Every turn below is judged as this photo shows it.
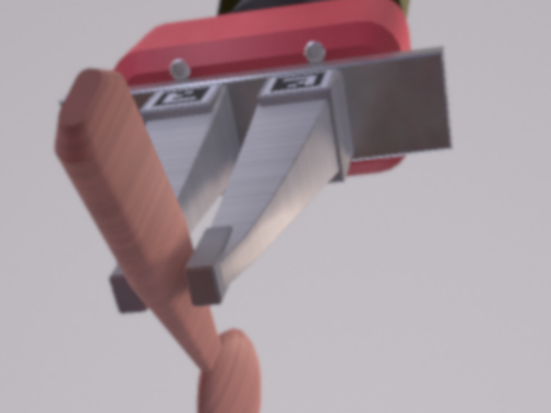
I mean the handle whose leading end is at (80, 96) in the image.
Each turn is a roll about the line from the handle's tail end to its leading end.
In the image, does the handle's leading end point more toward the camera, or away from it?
Toward
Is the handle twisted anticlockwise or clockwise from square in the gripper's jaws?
Clockwise
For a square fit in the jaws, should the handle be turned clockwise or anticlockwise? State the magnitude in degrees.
Anticlockwise, 19°
